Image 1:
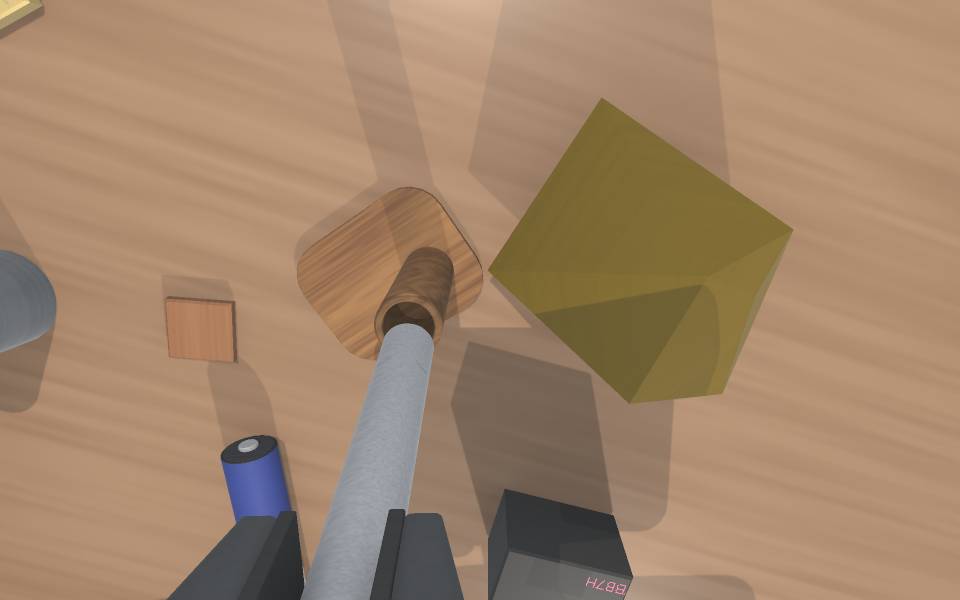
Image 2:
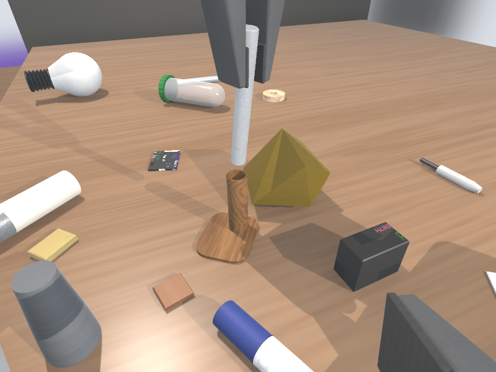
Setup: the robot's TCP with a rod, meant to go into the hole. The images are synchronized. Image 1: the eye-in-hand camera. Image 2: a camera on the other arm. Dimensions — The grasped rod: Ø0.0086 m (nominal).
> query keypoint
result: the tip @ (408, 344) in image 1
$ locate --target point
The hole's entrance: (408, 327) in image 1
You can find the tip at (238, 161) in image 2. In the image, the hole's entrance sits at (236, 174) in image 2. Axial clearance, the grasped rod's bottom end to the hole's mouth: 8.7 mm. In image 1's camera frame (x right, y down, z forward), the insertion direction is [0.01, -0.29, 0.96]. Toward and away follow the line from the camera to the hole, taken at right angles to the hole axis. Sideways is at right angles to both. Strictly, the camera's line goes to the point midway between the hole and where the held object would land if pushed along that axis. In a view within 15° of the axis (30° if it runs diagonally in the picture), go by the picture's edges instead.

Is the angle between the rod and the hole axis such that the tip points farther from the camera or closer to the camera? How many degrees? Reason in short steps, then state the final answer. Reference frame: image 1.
If it were straight, the rod would be seen about 22° from end-on
It's seen about 30° from end-on
Its tail end leans 30 - 22 = 8° farther from the camera, so its tip points closer to the camera
So: closer, 8°
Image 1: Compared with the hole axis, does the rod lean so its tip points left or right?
left
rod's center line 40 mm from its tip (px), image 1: (366, 521)
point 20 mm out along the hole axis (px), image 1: (391, 370)
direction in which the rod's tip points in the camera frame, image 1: [0.01, -0.42, 0.91]
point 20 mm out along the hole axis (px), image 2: (235, 145)
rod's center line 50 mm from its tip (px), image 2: (245, 78)
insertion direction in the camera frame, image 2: [0.01, 0.81, 0.58]
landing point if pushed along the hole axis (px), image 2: (238, 174)
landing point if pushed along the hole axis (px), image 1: (414, 327)
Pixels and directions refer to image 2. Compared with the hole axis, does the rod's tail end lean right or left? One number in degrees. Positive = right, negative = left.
5
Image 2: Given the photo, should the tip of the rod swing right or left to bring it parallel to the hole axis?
right
